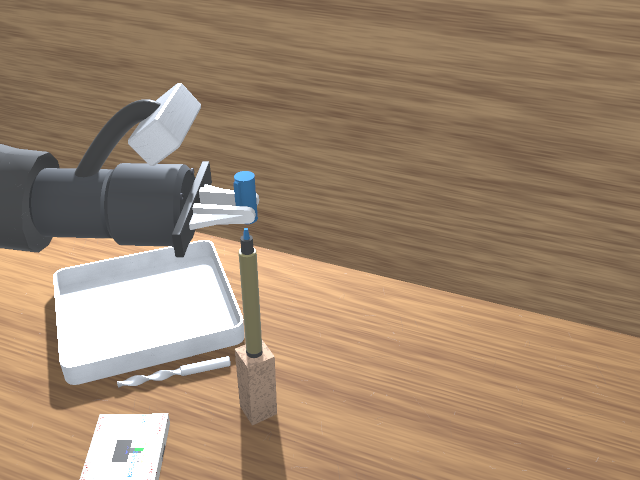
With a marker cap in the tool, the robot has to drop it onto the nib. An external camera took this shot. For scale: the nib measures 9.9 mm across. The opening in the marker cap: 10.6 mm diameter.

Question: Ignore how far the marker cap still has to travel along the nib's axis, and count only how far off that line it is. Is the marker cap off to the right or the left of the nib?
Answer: It's off to the right.
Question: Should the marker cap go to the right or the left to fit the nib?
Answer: It should go to the left.
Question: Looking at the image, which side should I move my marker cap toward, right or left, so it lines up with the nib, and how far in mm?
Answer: Left, 2 mm
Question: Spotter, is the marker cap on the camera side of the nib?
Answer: Yes
